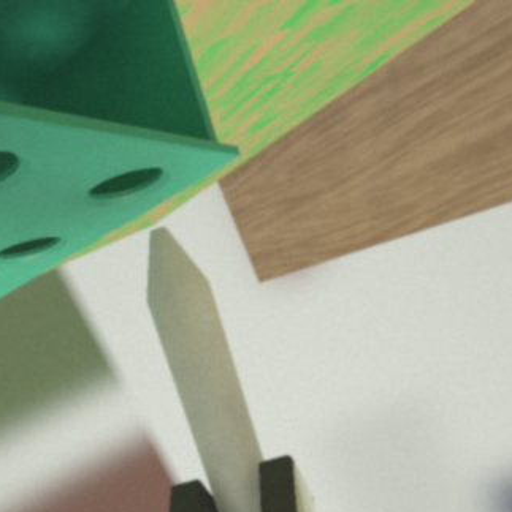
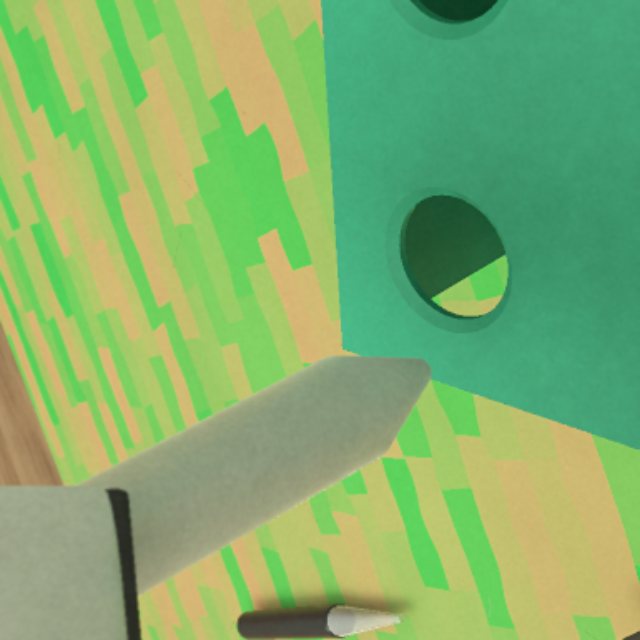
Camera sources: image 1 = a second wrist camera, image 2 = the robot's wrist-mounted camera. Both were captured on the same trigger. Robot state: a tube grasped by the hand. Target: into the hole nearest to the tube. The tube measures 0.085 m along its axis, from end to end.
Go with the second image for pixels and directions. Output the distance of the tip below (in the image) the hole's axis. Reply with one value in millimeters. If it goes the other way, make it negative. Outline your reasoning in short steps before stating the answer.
Tip at [420, 370], hole at [445, 262]
Gap along the axis ≈ 12.1 mm
Pushed straight in, it lands at [482, 332]
Its miss has a component of 78.8 px toward the bottom of the picture
Scale that way ≈ 7.65 px/mm
Offset = 78.8 / 7.65 = 10.3 mm
Answer: 10.3

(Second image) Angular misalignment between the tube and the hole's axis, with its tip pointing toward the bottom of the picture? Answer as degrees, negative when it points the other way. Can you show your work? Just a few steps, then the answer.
Tip at [420, 370]
30 mm back along its center line: [244, 466]
If it were straight, that would be at [250, 477]
The difference has a component of 12.8 px toward the top of the picture
At about 8.53 px/mm, that's 12.8 / 8.53 = 1.5 mm
Its back end leans asin(1.5 / 30) = 3° that way, so its tip points toward the bottom of the picture
Answer: 3
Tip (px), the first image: [157, 229]
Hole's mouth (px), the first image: [127, 188]
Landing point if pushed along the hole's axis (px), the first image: [137, 169]
